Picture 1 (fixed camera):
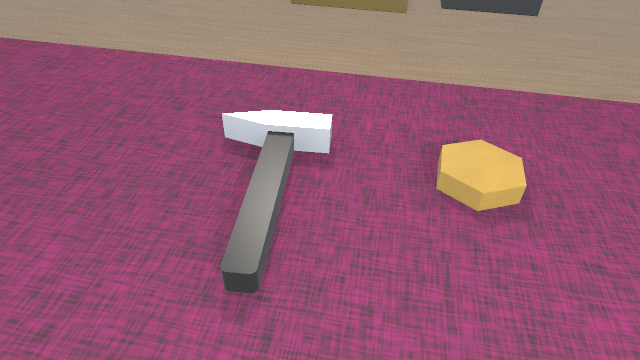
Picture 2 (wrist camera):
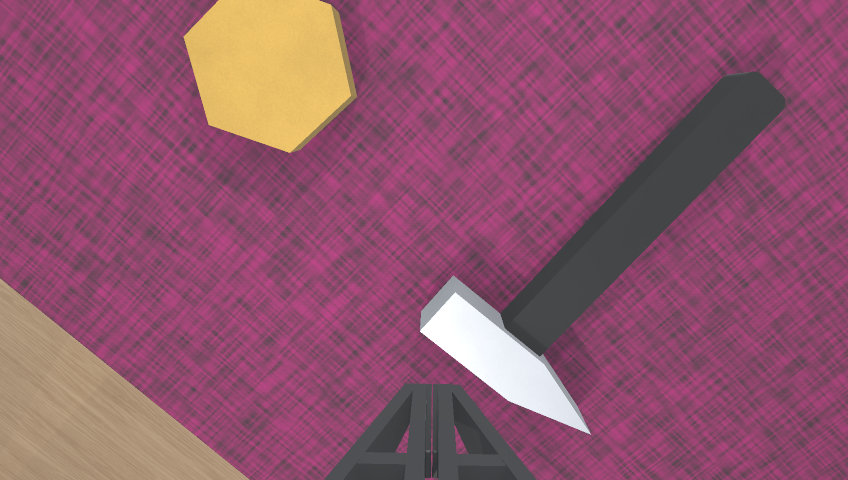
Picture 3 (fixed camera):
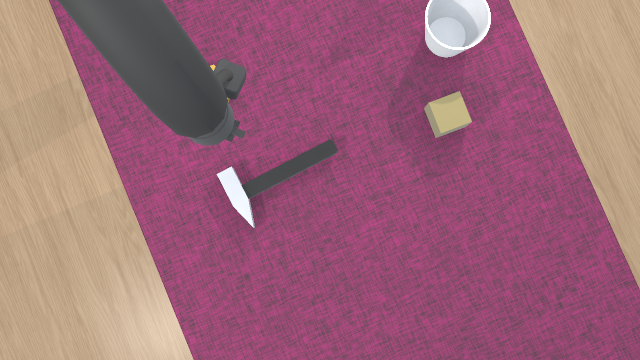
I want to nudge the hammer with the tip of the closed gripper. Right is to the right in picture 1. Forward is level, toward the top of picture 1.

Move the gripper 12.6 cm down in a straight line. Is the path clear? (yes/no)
yes
